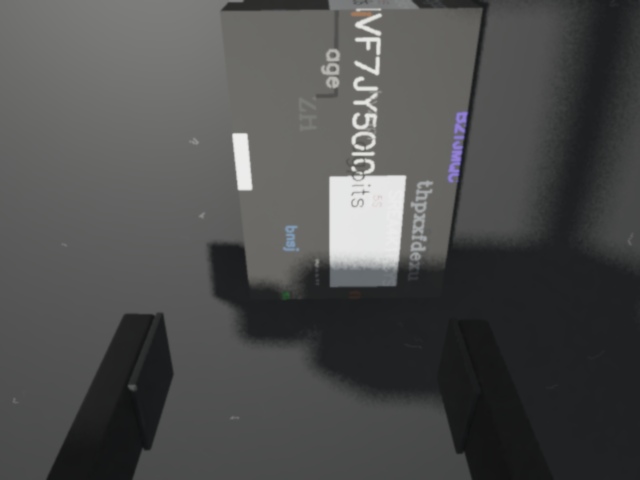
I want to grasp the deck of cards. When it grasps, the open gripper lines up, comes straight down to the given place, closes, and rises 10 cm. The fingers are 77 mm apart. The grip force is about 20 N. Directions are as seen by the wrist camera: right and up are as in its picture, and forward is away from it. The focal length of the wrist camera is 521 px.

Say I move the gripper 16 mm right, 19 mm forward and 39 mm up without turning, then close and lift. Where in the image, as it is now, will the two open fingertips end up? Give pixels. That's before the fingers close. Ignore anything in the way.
[236, 208] and [478, 213]

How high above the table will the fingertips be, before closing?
10 mm

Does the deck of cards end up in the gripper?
Yes

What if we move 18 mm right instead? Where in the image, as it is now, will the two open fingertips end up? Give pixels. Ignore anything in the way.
[233, 343] and [506, 348]
